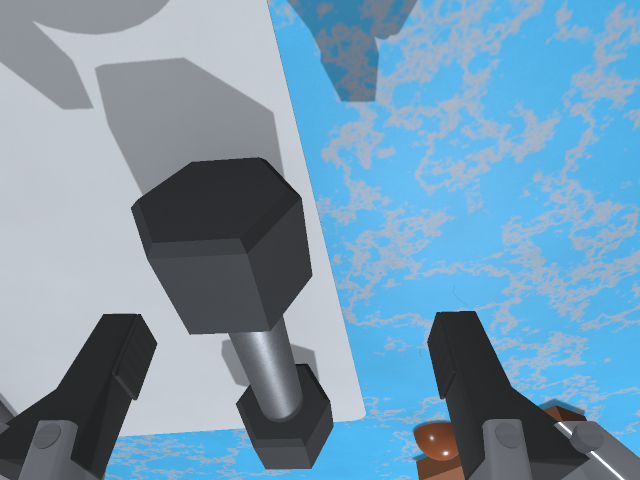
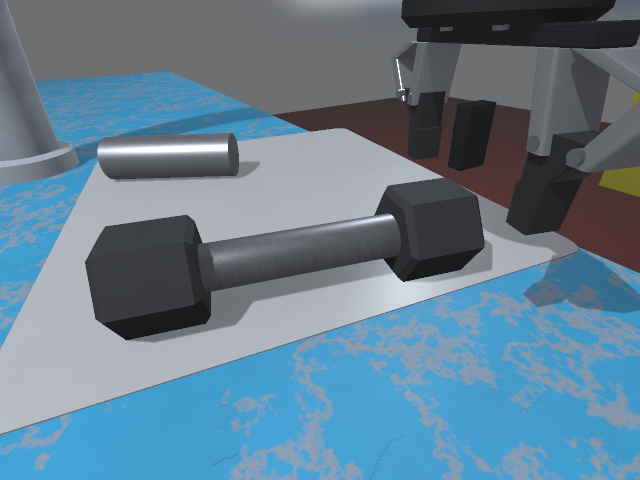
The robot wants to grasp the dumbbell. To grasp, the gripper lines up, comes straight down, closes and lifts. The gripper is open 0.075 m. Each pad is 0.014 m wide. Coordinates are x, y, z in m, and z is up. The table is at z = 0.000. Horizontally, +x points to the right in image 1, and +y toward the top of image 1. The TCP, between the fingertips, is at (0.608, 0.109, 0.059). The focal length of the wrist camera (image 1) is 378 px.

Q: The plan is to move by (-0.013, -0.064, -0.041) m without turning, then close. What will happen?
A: It's held firmly, and lifts cleanly.

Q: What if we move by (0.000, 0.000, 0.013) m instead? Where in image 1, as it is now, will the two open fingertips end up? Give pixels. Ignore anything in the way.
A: (131, 375) and (442, 373)

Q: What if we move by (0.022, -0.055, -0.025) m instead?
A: (262, 353) and (444, 352)
